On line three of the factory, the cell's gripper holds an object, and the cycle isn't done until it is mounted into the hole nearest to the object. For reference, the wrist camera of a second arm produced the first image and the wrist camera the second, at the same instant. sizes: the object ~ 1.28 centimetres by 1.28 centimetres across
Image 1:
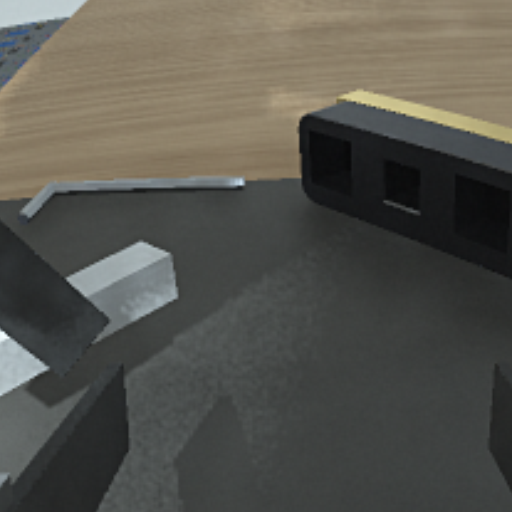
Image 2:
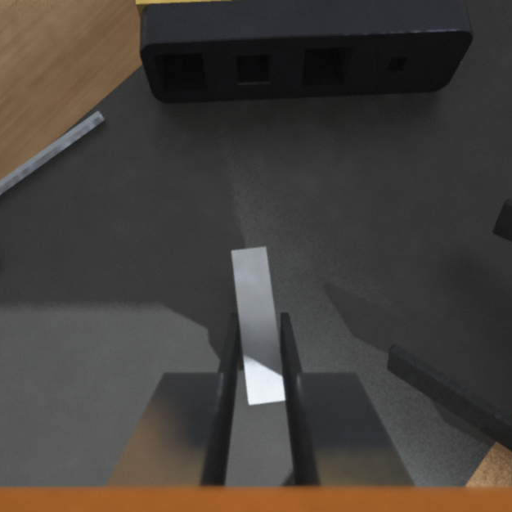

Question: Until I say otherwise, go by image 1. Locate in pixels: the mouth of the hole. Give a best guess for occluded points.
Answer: (400, 185)
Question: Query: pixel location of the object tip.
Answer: (159, 269)
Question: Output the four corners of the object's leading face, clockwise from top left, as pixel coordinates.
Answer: (140, 241), (171, 253), (177, 297), (148, 283)
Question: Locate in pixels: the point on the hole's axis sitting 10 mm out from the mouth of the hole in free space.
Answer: (379, 195)
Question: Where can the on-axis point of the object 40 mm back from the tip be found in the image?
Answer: (31, 335)
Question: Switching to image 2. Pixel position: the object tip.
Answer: (249, 255)
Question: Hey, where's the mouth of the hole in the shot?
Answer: (253, 70)
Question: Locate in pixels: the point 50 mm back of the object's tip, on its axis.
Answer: (265, 387)
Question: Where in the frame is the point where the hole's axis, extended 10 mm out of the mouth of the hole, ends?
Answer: (255, 89)
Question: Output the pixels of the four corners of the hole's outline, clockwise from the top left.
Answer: (236, 57), (270, 56), (269, 82), (238, 84)
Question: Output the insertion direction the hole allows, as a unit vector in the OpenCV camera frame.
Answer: [-0.05, -0.97, 0.25]
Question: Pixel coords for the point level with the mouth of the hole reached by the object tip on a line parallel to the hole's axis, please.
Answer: (239, 64)
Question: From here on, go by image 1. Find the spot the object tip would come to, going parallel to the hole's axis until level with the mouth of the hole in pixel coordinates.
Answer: (386, 170)
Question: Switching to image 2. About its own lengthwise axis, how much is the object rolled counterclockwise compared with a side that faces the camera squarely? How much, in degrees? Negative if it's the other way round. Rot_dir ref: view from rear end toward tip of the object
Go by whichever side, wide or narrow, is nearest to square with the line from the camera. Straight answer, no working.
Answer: -1
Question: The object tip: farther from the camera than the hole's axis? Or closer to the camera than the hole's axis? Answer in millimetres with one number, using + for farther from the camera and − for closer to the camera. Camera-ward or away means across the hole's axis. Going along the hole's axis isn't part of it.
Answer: -4
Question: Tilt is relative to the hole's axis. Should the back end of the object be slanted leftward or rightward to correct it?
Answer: It should be slanted leftward.
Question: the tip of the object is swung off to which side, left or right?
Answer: left
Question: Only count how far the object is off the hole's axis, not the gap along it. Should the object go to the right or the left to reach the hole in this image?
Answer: The right
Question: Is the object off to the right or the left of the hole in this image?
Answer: The left
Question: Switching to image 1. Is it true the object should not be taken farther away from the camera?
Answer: Yes
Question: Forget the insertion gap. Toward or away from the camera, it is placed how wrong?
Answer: Too far away from the camera
